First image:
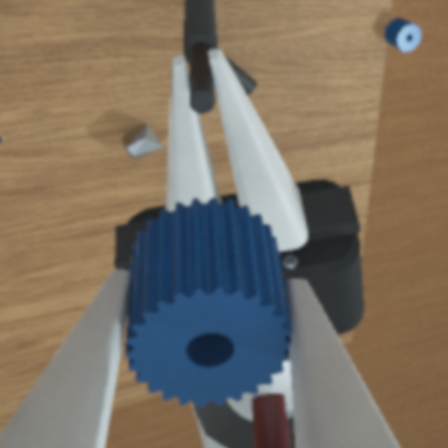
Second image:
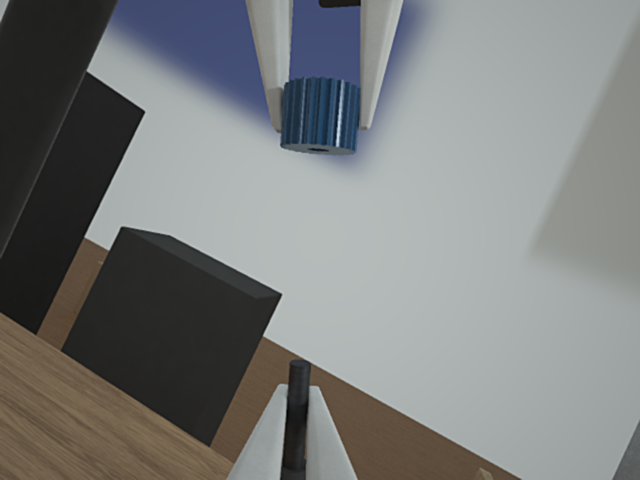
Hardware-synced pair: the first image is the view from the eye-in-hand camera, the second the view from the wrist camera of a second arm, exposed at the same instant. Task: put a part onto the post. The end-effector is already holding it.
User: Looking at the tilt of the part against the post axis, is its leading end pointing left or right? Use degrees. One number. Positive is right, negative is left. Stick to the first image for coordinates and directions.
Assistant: -1.0
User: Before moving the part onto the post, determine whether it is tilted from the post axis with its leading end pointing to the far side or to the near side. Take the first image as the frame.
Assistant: Near side
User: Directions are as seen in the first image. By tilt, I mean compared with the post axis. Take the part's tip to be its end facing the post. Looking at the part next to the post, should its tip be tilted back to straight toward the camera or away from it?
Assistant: Its tip should be tilted back away from the camera.
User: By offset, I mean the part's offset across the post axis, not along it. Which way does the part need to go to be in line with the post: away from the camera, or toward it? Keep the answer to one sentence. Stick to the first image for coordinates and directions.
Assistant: It needs to go away from the camera.
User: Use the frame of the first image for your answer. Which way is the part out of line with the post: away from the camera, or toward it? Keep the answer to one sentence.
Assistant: It is out of line toward the camera.
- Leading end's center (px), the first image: (205, 254)
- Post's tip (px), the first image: (202, 102)
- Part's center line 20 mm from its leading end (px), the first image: (209, 344)
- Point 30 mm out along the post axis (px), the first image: (203, 159)
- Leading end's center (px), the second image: (318, 150)
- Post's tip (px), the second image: (300, 362)
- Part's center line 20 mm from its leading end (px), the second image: (322, 92)
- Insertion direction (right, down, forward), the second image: [-0.07, 1.00, -0.01]
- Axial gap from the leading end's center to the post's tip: 74.0 mm
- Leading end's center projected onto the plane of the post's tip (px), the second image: (303, 356)
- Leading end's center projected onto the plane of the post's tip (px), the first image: (200, 79)
